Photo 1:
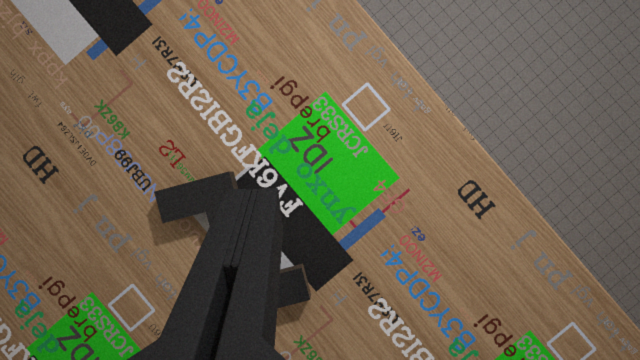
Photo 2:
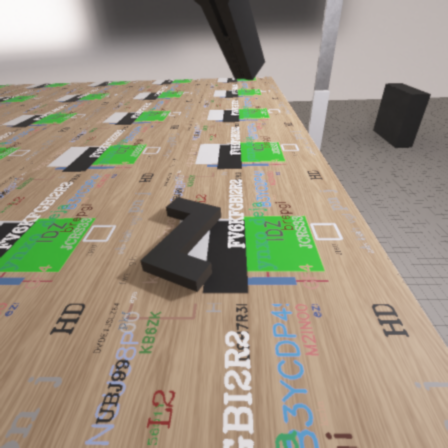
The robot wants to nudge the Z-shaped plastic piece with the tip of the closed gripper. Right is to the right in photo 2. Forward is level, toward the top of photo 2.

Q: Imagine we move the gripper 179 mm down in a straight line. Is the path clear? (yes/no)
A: no
